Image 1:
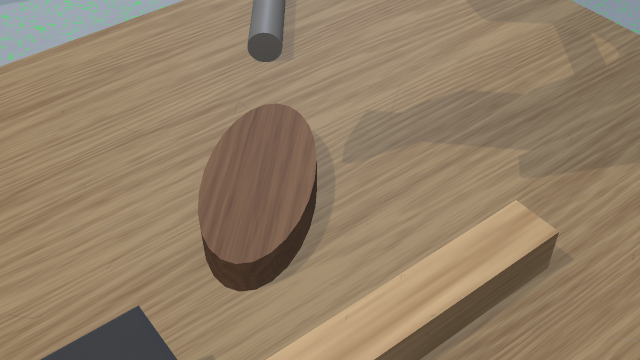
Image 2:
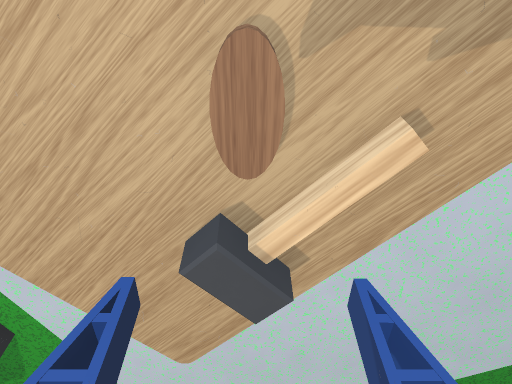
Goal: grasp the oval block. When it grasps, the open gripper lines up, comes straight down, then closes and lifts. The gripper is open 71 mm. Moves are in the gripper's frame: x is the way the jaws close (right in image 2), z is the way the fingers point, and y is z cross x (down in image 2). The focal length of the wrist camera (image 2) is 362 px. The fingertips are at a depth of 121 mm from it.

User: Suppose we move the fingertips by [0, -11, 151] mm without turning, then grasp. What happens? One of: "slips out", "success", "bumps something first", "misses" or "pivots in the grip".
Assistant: success
